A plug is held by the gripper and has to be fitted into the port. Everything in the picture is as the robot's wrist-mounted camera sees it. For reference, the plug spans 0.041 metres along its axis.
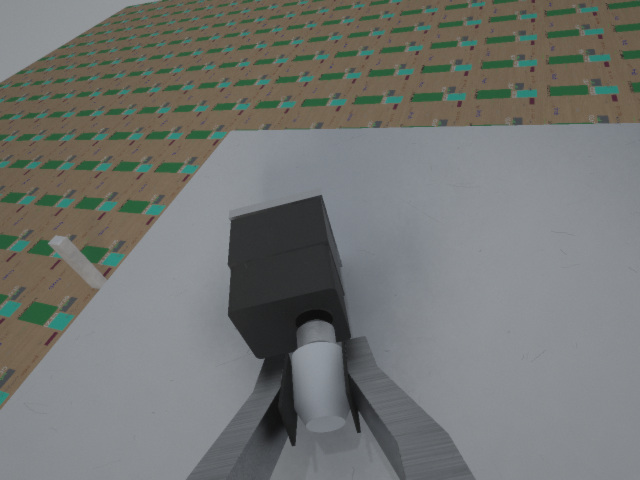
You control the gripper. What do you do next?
It's lined up and straight, so slide it straight in.
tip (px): (314, 327)
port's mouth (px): (314, 321)
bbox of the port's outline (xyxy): [295, 309, 332, 331]
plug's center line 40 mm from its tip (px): (325, 422)
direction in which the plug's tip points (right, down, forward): [-0.10, -0.69, 0.72]
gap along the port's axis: 3 mm
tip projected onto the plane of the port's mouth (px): (314, 321)
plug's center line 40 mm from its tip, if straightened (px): (325, 422)
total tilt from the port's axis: 0.4°
